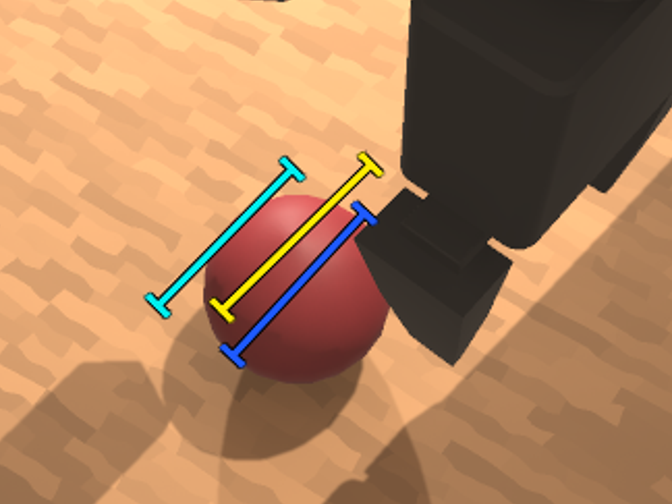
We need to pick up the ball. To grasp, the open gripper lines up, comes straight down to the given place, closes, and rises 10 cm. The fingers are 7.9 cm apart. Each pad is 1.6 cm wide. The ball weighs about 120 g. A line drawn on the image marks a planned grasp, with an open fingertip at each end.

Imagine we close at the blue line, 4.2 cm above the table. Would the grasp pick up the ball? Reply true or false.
true
